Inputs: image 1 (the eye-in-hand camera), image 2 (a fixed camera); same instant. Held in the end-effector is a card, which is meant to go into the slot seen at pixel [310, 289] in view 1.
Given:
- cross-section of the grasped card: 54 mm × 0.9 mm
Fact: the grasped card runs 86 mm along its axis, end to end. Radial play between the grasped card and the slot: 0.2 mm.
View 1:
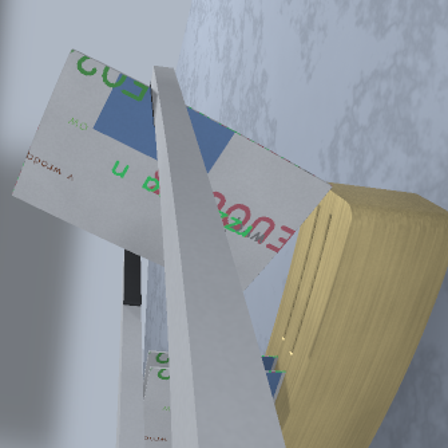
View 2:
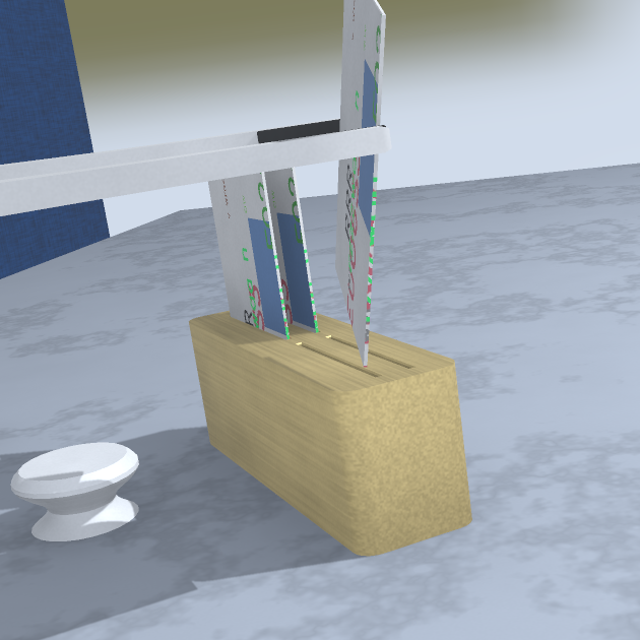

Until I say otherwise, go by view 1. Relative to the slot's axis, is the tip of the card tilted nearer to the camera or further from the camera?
further

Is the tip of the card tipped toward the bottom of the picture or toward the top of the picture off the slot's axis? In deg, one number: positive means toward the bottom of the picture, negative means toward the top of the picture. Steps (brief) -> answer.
Tip at (281, 247)
50 mm back along its center line: (146, 180)
If it were straight, that would be at (129, 233)
The difference has a component of 52.0 px toward the top of the picture
At about 3.28 px/mm, that's 52.0 / 3.28 = 15.9 mm
Its rear end leans asin(15.9 / 50) = 19° that way, so its tip points toward the bottom of the picture
Answer: 19

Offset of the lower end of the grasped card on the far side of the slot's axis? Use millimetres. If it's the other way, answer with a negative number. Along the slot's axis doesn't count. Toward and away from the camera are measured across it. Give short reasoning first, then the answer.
View 1: tip at (281, 247), slot at (310, 289)
View 2: tip at (350, 314), slot at (335, 358)
Let g be the gap along the axis, d the offset away from view 1's camera, and s the offset downward in view 1
s ≈ -13.5 mm
In view 1 it looks 10.4 mm out along the axis: 0.9 g + 0.44 d + 0.02 s = 10.4
In view 2 it looks 5.4 mm across the axis (right is positive): 0.69 d - 0.73 s = 5.4
Solving: g = 15.0 mm, d = -6.5 mm
Answer: -6.5

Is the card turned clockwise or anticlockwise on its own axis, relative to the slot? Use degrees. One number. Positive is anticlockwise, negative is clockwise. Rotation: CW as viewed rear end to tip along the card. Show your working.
Across its tip, its midline runs from (239, 295) to (329, 189)
Matched to the slot, that would run from (241, 309) to (322, 179)
So it's rolled about 18° clockwise
Answer: -18
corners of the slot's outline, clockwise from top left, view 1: (329, 217), (330, 218), (292, 351), (291, 349)
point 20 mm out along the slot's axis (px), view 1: (257, 286)
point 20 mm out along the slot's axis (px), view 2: (325, 289)
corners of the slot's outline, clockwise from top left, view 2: (298, 344), (302, 343), (378, 374), (374, 375)
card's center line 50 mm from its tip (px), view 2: (357, 135)
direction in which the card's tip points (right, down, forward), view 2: [-0.06, 0.84, 0.55]
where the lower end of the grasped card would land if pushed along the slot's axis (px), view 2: (357, 367)
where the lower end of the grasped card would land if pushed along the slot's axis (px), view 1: (322, 250)

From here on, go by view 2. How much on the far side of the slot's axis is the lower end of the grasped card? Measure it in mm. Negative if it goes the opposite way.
-13.8

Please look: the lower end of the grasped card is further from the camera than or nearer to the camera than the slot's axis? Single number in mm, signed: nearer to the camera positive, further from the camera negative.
13.8
